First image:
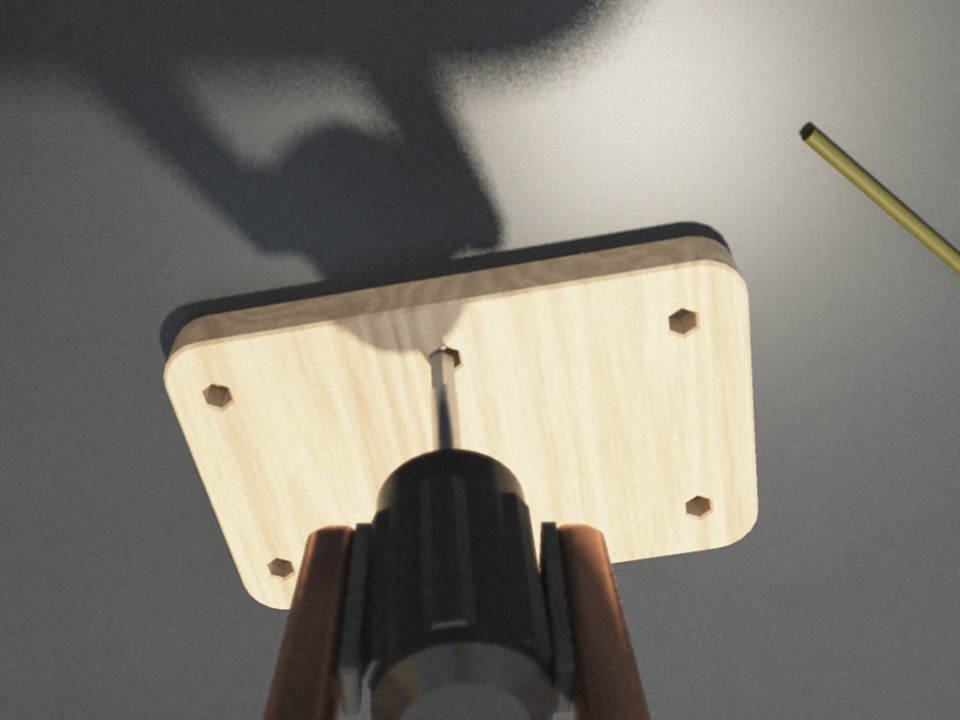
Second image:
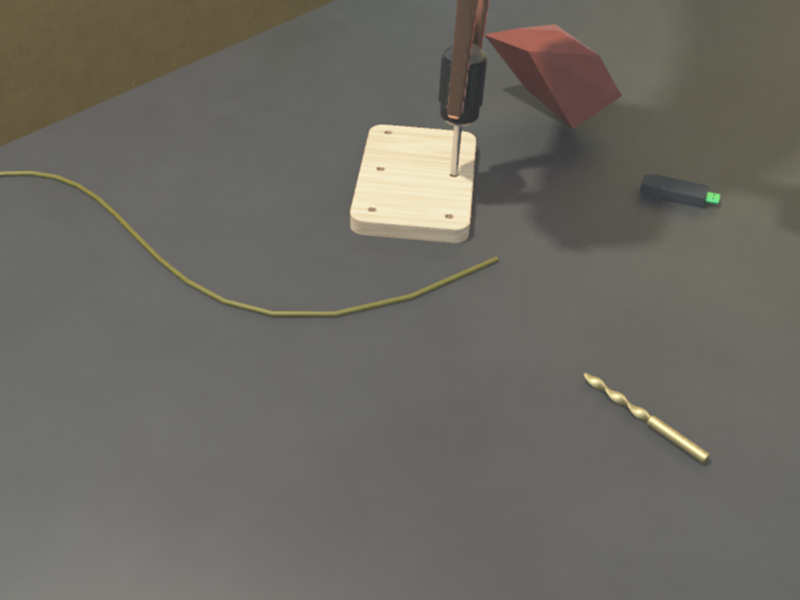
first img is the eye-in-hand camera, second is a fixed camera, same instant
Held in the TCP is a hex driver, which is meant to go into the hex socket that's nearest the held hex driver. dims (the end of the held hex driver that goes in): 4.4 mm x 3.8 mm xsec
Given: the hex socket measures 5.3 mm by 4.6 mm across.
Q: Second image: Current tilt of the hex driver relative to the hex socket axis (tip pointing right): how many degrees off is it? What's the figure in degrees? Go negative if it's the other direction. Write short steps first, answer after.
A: Tip at (453, 173)
30 mm back along its center line: (458, 126)
If it were straight, that would be at (458, 125)
The difference has a component of 0.2 px right
At about 1.89 px/mm, that's 0.2 / 1.89 = 0.1 mm
Its tail end leans asin(0.1 / 30) = 0° that way
Answer: 0
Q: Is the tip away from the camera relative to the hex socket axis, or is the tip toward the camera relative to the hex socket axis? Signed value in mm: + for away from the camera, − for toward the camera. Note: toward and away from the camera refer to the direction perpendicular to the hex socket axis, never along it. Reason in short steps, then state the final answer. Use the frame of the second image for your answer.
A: The second image: tip at (453, 173), hex socket at (453, 174)
The first image: tip at (441, 362), hex socket at (446, 360)
Let g be the gap along the axis, d the offset away from the second image's camera, and s the offset to the right in the second image
s ≈ 0.0 mm
In the second image it looks 0.6 mm out along the axis: 0.84 g + 0.54 d = 0.6
In the first image it looks -0.8 mm across the axis (right is positive): -0.98 d - 0.19 s = -0.8
Solving: g = 0.2 mm, d = 0.8 mm
Answer: +0.8
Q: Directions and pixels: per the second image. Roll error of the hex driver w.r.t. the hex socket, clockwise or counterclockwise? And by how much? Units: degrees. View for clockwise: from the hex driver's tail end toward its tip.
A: clockwise, 10°
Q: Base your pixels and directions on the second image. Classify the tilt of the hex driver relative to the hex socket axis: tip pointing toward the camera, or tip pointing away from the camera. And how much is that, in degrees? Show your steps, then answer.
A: If it were straight, the hex driver would be seen about 57° from end-on
It's seen about 55° from end-on
Its tail end leans 57 - 55 = 2° toward the camera, so its tip points away from the camera
Answer: away, 2°
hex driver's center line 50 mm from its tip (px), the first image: (454, 569)
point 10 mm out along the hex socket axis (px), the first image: (446, 394)
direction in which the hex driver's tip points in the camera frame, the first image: [-0.06, -0.53, 0.84]
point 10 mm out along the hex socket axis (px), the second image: (455, 159)
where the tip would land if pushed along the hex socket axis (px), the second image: (453, 173)
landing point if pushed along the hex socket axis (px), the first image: (441, 361)
